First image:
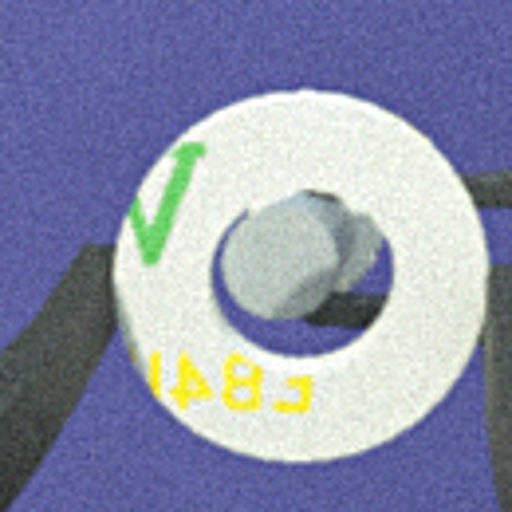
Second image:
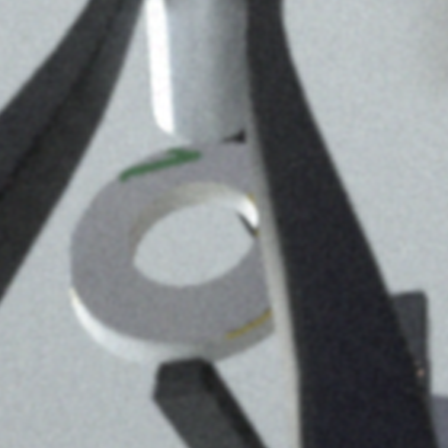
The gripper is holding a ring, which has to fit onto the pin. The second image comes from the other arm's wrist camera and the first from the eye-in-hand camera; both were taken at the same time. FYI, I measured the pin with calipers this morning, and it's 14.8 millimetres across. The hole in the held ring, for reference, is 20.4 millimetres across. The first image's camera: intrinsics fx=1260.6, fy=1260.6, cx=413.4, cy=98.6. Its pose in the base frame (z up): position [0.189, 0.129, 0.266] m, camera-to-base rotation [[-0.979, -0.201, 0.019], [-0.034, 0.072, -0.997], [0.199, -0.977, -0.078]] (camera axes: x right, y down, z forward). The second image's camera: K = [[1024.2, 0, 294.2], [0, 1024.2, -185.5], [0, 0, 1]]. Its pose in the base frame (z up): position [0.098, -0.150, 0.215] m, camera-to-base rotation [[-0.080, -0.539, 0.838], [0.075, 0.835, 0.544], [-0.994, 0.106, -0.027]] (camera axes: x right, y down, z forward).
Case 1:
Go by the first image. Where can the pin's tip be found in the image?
(279, 262)
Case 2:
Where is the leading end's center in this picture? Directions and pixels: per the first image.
(303, 270)
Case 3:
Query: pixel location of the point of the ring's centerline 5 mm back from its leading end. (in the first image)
(303, 282)
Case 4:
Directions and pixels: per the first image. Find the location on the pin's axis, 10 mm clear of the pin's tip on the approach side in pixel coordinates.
(269, 272)
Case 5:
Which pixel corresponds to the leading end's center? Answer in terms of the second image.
(192, 231)
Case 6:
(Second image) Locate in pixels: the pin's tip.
(205, 102)
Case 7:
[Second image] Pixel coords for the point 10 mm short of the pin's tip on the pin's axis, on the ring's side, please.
(208, 147)
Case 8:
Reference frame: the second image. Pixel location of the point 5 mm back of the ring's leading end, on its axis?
(197, 253)
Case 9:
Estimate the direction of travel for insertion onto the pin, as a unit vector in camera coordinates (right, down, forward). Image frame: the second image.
[0.01, -0.84, -0.54]
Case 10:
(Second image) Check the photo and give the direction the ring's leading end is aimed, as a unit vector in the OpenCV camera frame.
[-0.11, -0.90, -0.43]
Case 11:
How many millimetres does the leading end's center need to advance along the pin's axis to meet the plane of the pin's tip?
23.4 mm
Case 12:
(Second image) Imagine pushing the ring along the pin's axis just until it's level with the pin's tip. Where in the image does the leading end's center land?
(186, 130)
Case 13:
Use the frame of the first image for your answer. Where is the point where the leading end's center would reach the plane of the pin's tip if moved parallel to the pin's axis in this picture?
(322, 248)
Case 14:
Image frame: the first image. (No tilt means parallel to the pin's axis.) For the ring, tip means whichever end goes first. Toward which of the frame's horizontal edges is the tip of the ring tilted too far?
Toward the top edge
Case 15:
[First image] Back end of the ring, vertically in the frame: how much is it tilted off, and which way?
8.0°, down
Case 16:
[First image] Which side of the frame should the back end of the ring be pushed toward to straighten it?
Left
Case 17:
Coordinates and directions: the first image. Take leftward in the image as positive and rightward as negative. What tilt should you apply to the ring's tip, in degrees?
-6.3°
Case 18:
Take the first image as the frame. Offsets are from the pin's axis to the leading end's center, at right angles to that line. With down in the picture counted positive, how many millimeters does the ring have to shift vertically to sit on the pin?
1.8 mm
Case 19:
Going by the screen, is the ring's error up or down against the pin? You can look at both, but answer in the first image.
The error is up on the screen.
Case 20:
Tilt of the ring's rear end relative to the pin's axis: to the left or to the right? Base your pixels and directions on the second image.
Right
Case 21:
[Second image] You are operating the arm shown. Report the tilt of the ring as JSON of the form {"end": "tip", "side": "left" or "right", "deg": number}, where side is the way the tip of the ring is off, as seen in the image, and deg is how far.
{"end": "tip", "side": "left", "deg": 6.2}
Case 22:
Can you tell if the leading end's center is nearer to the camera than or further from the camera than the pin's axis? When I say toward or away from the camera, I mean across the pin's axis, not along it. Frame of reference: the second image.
Nearer
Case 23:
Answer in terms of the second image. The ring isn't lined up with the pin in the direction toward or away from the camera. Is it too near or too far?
Too near
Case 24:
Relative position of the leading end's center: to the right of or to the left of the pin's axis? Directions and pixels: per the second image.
Left
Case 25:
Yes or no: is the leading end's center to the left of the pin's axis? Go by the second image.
Yes
